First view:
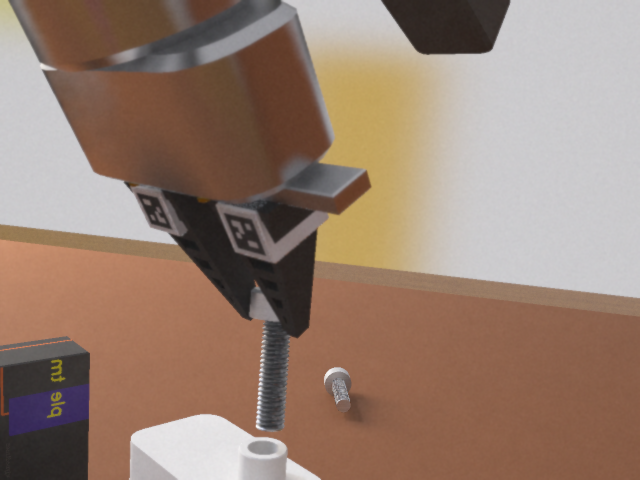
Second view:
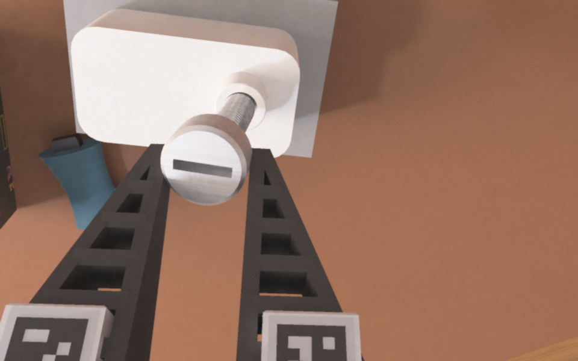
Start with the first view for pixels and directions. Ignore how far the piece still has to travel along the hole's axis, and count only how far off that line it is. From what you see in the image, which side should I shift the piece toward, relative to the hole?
The left
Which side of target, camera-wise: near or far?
Far.
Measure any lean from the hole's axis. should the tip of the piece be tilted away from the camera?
yes
